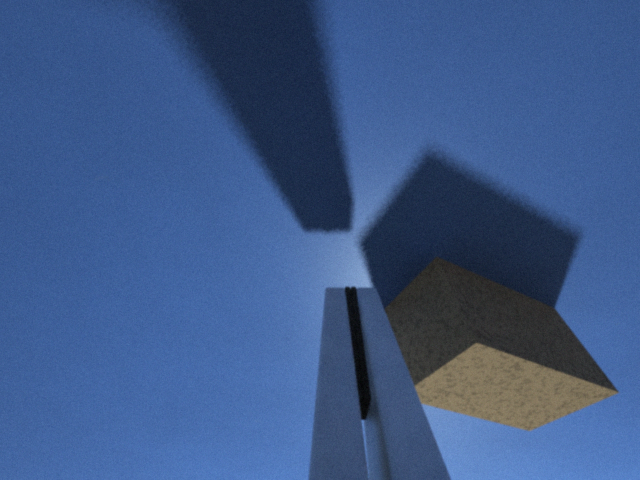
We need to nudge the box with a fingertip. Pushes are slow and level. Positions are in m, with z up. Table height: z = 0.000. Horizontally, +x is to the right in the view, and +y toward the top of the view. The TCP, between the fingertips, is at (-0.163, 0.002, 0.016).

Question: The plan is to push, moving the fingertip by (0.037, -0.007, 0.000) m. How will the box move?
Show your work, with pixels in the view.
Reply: The push goes from (349, 297) to (463, 312).
In the view, it goes mostly right.
The center of mass is at (485, 347).
The push's line passes above the center of mass.
Pushing right, above the center of mass, turns it clockwise.
Answer: It slides, and turns clockwise by about 15° (seen from above).

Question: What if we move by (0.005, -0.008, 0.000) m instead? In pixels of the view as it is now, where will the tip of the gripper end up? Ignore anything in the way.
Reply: (362, 315)

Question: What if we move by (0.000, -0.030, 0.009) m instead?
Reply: (346, 377)
